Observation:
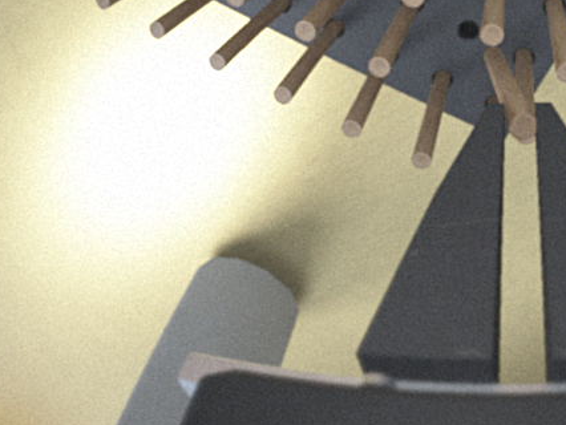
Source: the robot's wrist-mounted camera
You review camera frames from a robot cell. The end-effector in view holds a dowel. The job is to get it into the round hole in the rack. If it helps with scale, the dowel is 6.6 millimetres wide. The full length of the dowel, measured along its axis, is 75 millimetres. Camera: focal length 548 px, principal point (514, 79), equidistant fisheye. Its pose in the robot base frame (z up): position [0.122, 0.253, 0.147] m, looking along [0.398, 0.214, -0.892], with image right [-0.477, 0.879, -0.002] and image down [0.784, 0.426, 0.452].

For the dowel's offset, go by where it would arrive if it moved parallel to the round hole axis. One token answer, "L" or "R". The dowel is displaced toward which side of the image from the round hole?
R
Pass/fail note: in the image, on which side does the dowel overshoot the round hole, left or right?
Right
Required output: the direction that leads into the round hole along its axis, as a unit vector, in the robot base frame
[0.00, 0.00, -1.00]
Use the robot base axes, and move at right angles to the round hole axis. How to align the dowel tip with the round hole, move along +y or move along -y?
-y
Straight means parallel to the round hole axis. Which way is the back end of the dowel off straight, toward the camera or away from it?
Toward the camera, by 13°.
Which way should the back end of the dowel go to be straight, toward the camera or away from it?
Away from the camera, by 13°.
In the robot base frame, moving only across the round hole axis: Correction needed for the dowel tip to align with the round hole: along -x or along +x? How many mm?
4.7 mm +x
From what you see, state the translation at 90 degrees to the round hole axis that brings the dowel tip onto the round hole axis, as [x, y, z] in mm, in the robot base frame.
[4.7, -9.5, 0.0]
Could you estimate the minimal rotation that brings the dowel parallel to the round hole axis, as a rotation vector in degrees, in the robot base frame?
[1, 14, 0]
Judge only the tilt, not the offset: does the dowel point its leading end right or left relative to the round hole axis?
Left
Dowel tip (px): (493, 55)
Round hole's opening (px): (468, 31)
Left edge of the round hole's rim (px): (458, 29)
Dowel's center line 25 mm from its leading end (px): (500, 72)
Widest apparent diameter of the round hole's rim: 20 px
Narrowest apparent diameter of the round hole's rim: 18 px
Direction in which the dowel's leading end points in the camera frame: [-0.13, -0.26, 0.96]
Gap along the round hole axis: 22.7 mm
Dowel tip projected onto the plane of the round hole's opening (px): (495, 31)
